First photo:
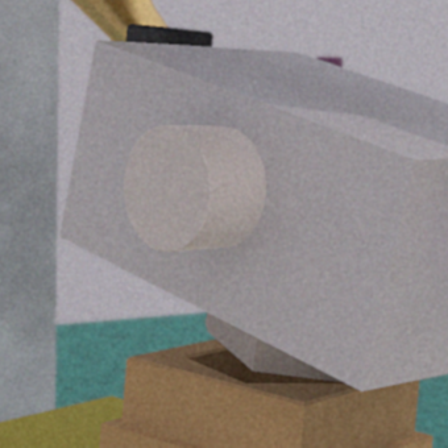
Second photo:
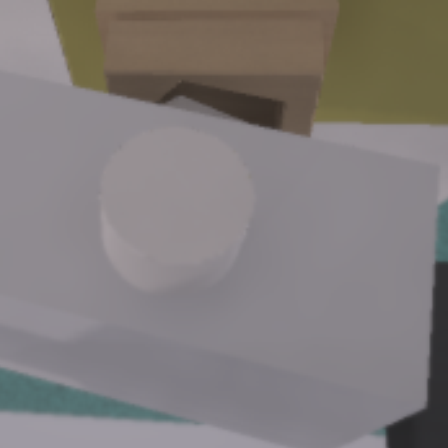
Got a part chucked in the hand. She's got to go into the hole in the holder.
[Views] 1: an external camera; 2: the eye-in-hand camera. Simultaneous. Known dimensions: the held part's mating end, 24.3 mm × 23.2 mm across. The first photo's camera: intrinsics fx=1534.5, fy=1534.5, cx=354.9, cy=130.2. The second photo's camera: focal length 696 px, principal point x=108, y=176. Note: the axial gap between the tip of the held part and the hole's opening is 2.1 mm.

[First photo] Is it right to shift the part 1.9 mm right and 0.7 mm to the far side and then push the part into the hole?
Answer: Not yet. That move goes the wrong way. Swing the part's back end 7° left and 6° to the far side, pivoting on its tip. Turn it 7° counterclockwise, as seen from its back end. Shift the part 1.9 mm left and 0.7 mm to the far side. Then push it straight in.

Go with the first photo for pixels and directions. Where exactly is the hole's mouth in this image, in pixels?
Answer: x=276, y=363

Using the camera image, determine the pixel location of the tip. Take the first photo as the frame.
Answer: x=291, y=351

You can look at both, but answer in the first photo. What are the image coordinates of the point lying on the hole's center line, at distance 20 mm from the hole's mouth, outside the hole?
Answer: x=288, y=224

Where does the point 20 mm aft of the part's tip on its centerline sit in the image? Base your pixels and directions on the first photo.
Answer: x=320, y=217

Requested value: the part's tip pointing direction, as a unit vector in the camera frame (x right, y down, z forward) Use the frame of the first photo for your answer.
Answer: [-0.21, 0.96, 0.17]

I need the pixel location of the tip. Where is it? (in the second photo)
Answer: x=198, y=142

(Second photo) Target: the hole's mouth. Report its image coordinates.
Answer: x=211, y=129

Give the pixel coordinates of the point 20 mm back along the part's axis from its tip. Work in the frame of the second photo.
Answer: x=169, y=258

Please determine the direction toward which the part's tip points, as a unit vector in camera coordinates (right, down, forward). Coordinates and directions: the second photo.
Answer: [0.26, -0.85, 0.45]

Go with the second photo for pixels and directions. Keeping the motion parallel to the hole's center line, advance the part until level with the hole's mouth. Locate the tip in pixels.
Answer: x=198, y=131

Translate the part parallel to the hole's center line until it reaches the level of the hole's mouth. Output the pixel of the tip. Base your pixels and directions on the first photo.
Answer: x=289, y=365

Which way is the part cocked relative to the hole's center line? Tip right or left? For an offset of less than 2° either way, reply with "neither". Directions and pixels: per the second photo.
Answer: Right

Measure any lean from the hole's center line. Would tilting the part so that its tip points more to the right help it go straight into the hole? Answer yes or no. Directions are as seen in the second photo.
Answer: no
